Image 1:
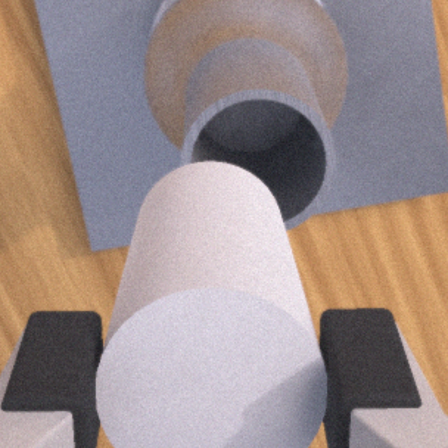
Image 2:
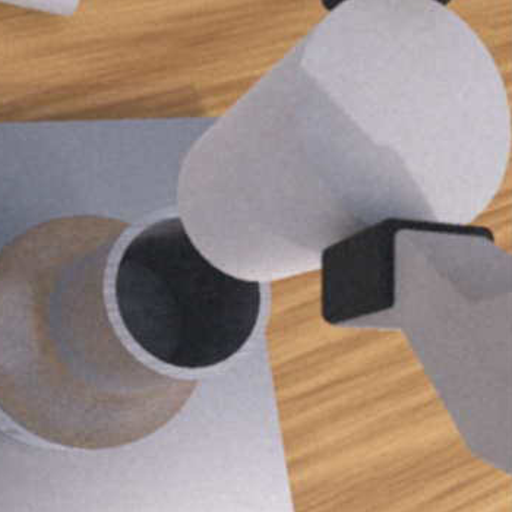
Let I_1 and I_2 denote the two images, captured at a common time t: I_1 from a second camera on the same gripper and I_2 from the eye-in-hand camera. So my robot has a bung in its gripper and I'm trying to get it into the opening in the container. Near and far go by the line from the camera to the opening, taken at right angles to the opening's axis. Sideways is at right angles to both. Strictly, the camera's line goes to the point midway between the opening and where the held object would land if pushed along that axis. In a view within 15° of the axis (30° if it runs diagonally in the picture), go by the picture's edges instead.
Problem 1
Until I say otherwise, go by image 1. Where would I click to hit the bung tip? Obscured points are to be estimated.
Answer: x=209, y=229
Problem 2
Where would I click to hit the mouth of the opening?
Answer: x=258, y=164
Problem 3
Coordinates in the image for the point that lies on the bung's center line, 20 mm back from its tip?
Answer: x=210, y=287
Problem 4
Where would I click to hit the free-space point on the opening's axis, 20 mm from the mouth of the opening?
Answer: x=264, y=203
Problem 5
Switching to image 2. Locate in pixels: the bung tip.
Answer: x=254, y=201
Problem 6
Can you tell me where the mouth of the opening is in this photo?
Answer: x=190, y=292
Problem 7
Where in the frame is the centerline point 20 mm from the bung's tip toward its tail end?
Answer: x=310, y=170
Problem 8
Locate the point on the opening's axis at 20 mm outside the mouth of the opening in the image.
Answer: x=231, y=276
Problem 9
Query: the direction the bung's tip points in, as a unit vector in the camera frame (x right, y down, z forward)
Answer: [-0.46, 0.00, 0.89]
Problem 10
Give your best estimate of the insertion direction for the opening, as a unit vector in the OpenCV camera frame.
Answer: [-0.46, 0.00, 0.89]
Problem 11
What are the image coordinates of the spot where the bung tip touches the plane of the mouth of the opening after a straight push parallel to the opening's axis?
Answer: x=188, y=238
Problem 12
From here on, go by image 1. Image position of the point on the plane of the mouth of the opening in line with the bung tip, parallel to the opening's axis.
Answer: x=209, y=166
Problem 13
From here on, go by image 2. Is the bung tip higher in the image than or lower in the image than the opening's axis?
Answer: Higher
